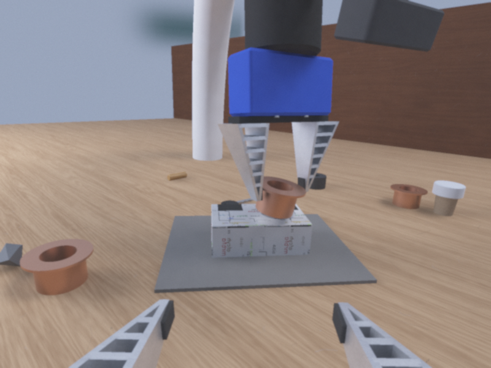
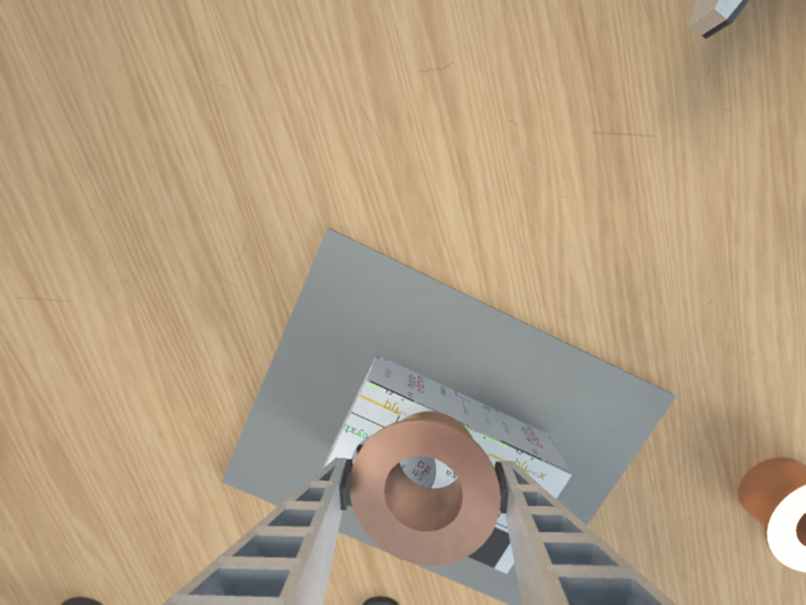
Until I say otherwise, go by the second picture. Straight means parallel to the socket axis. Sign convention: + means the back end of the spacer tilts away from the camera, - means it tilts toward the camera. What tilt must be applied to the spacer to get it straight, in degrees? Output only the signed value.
+6
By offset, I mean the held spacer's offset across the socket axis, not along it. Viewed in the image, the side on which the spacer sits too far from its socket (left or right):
Right
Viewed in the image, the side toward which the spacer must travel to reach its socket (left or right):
Left
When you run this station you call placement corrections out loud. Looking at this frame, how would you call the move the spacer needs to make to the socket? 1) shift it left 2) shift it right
1
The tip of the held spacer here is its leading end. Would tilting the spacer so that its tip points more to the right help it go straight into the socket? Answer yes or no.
no
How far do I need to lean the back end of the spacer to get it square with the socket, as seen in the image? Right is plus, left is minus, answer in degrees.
7°
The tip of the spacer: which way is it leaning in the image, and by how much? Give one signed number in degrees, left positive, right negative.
-7°
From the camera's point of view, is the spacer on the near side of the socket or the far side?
The near side.
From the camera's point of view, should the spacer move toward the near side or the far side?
Toward the far side.
